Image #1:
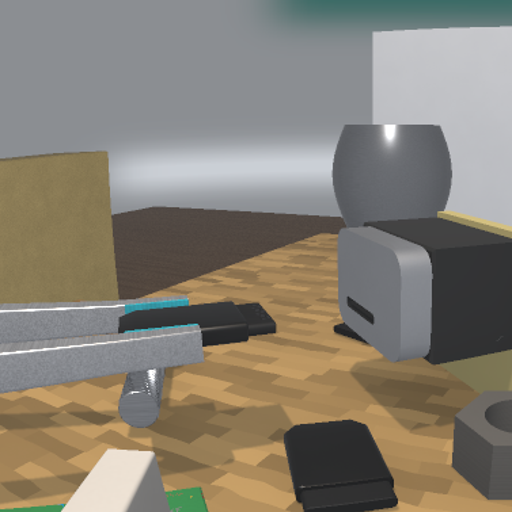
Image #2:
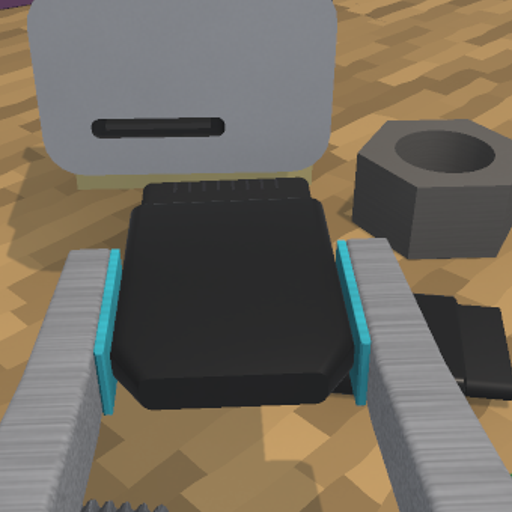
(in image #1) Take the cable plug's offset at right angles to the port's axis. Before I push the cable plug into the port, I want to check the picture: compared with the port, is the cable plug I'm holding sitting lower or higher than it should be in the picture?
higher
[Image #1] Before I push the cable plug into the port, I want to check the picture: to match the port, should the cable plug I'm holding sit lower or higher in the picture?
lower
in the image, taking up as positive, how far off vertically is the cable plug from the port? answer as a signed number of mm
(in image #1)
+1.6 mm
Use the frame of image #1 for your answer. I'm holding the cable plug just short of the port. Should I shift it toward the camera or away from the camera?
I should shift it away from the camera.
